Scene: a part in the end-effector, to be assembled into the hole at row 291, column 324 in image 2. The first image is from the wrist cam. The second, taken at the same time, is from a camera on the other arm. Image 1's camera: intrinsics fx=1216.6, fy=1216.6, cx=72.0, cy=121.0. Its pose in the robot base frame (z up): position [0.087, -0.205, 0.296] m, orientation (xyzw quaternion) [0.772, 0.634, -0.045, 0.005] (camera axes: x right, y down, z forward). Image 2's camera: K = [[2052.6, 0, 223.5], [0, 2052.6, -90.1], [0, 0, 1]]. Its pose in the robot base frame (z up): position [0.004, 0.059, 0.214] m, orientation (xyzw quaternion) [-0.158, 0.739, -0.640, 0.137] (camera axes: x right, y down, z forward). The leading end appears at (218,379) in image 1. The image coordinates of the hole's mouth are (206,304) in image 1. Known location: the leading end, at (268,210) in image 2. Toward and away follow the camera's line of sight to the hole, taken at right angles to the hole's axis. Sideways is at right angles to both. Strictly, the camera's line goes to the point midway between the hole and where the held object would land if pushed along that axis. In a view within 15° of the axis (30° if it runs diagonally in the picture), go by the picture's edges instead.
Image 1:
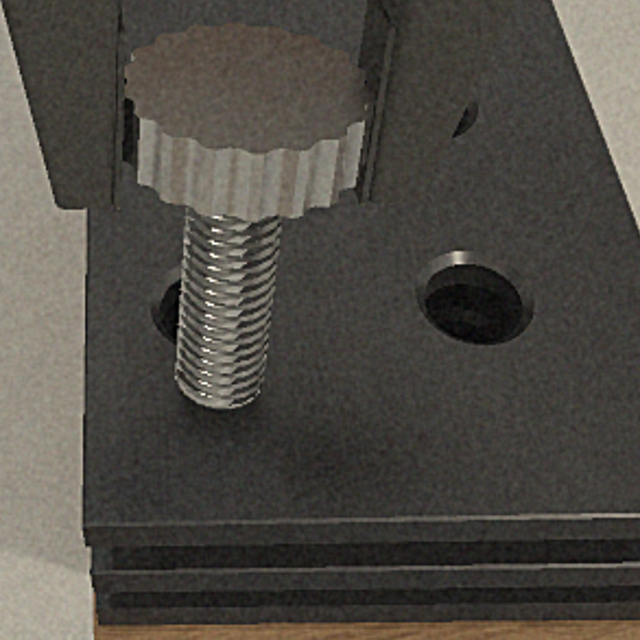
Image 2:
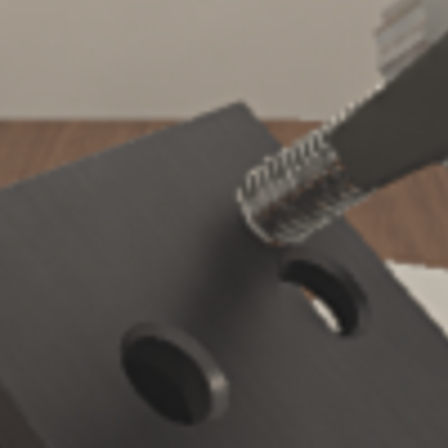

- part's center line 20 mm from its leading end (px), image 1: (229,263)
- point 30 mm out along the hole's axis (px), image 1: (205,167)
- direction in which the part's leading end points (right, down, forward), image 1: [0.00, 0.84, 0.54]
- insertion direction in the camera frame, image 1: [0.08, 0.69, 0.72]
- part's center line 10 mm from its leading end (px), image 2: (314,180)
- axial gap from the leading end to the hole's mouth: 2 mm
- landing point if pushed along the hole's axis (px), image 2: (259,220)
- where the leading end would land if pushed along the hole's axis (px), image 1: (218,388)

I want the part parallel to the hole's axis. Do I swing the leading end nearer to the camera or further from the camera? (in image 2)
nearer

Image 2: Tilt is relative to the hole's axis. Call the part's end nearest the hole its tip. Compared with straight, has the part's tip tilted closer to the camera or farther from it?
Farther from the camera.

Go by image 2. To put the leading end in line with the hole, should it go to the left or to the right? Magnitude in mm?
14 mm right

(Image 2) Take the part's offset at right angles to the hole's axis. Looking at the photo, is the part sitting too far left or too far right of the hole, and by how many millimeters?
Too far left, 14 mm

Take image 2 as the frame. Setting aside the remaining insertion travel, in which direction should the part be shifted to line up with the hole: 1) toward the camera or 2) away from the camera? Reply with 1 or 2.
1

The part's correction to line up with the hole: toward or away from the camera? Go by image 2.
Toward

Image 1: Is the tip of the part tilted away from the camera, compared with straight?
No
